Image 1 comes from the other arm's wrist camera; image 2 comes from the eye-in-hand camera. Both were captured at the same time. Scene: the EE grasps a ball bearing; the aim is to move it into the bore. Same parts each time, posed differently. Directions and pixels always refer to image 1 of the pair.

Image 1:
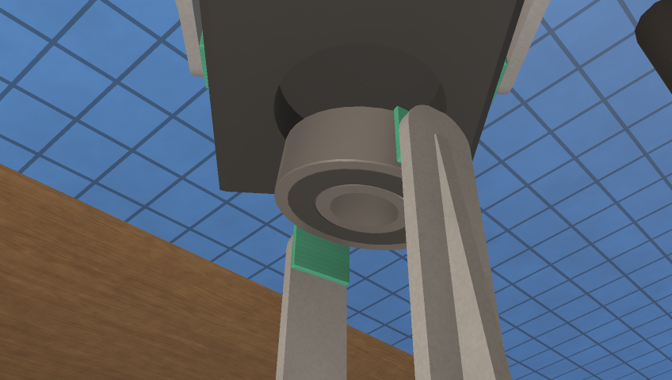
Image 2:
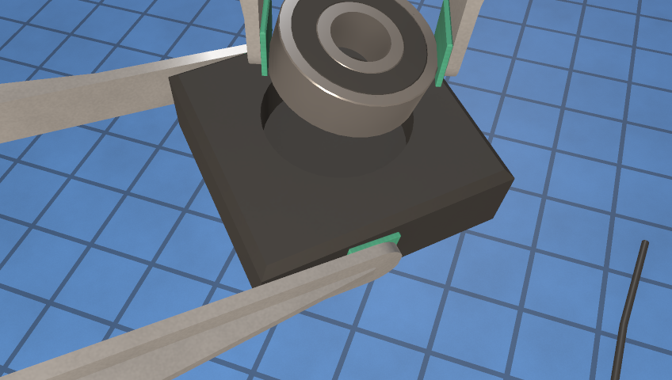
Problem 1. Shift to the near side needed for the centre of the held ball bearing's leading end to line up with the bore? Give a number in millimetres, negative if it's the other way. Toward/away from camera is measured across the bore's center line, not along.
+3

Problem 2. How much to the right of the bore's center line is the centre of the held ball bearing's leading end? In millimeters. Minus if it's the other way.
+3

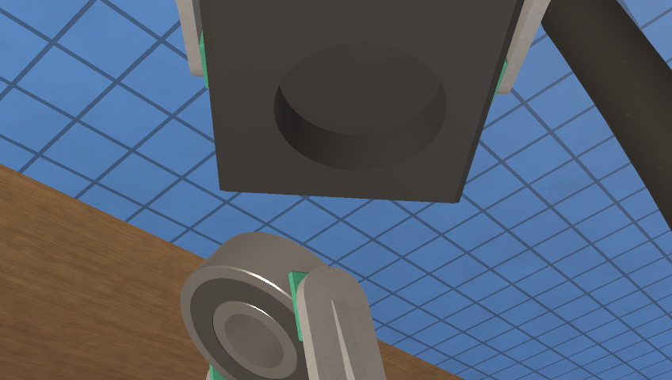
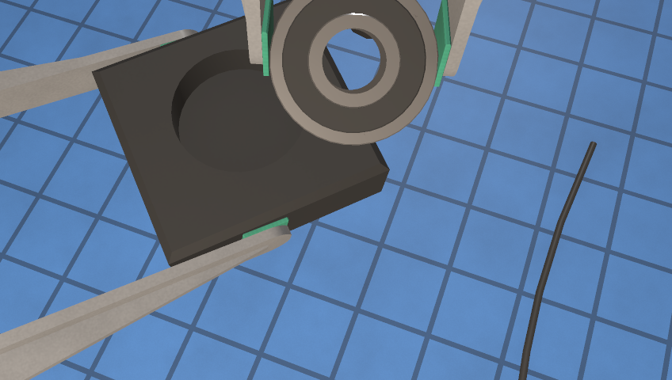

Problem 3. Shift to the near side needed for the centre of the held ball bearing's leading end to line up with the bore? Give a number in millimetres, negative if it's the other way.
+28

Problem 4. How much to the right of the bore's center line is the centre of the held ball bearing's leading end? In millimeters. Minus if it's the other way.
-16

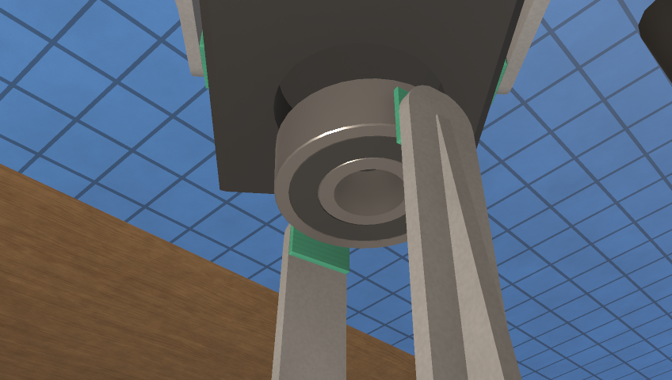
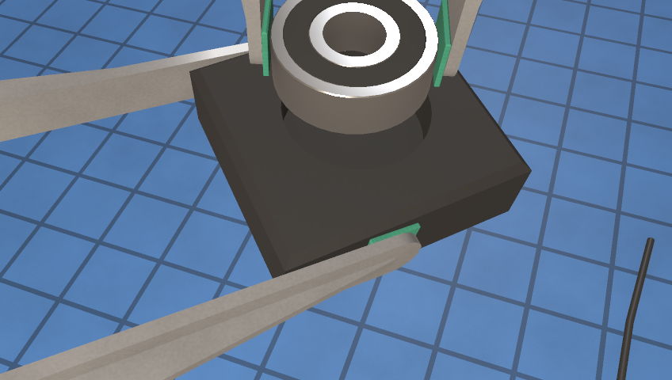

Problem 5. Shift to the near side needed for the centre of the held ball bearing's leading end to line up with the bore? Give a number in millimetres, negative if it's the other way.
-2

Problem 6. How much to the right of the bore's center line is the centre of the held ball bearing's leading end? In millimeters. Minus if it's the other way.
+1

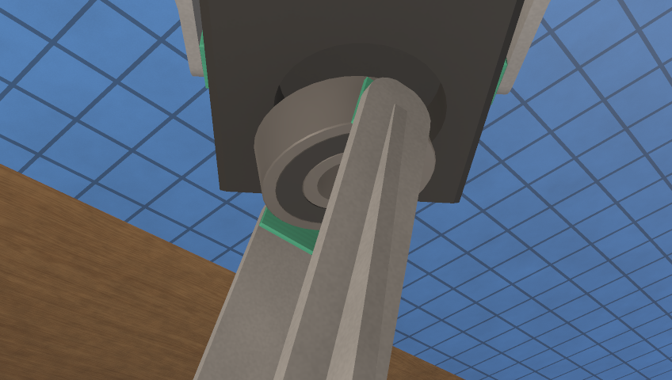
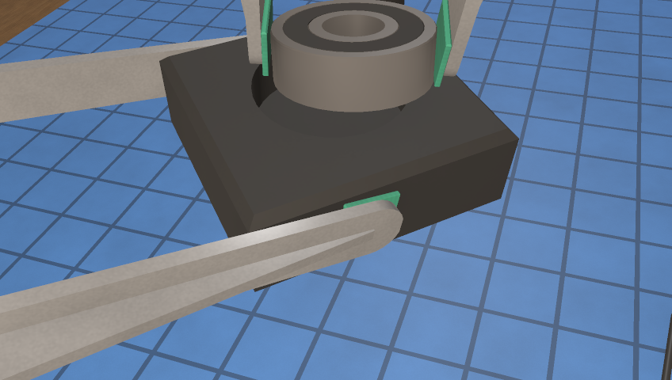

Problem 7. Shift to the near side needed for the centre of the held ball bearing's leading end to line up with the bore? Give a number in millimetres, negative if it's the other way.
+4

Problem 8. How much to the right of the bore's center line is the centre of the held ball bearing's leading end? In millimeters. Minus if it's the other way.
-5

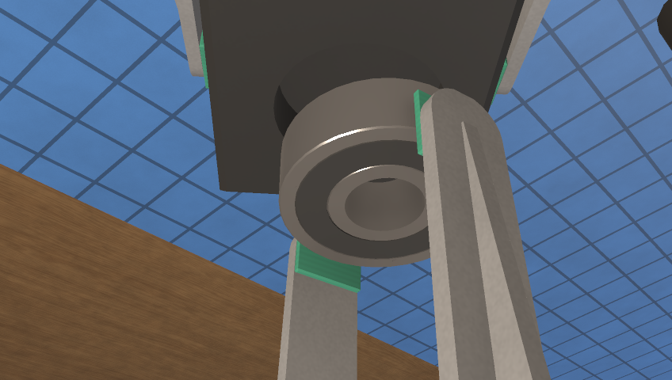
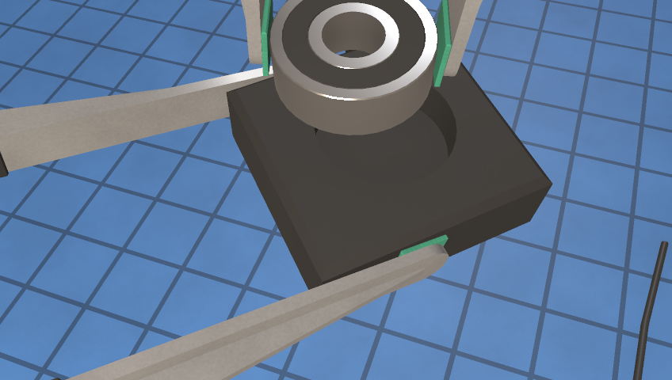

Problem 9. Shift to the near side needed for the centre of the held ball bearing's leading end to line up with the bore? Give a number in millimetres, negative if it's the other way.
-11

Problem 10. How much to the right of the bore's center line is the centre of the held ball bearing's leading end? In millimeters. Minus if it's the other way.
+4

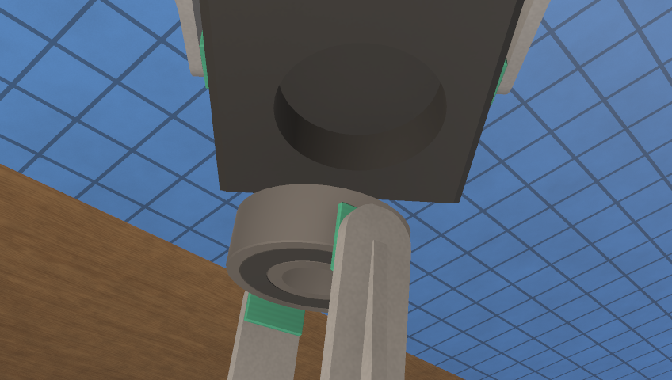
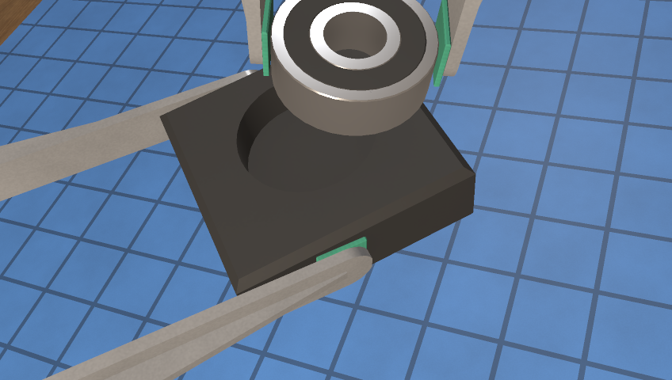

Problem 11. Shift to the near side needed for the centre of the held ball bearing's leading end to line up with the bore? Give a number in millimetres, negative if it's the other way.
+14

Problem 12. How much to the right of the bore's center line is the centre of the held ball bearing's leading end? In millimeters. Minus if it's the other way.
-8
